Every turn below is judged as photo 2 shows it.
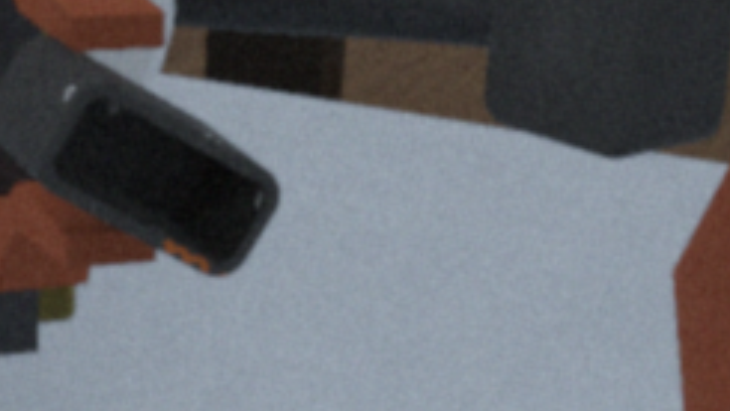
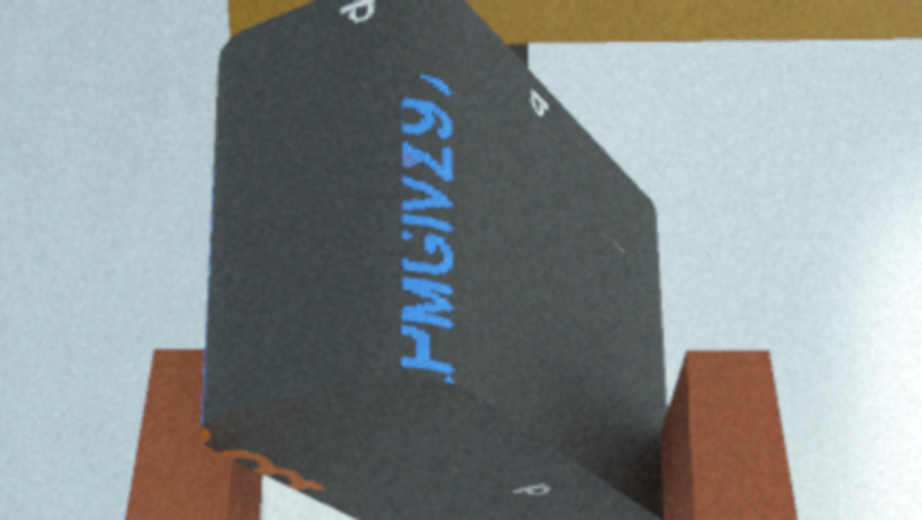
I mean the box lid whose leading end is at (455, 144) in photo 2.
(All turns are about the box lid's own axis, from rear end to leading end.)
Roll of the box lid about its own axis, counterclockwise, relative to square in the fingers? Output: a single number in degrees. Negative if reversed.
31
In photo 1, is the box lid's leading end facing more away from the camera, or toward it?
Toward
